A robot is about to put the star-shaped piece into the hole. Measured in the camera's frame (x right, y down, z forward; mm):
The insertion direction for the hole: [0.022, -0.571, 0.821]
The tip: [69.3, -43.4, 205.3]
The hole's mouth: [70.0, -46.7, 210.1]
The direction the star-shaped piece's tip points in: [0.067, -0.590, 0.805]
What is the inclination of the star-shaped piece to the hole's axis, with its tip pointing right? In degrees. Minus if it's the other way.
+3

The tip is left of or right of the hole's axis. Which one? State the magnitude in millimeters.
Left, 0.6 mm

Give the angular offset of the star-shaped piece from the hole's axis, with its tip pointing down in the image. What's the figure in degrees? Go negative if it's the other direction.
-1
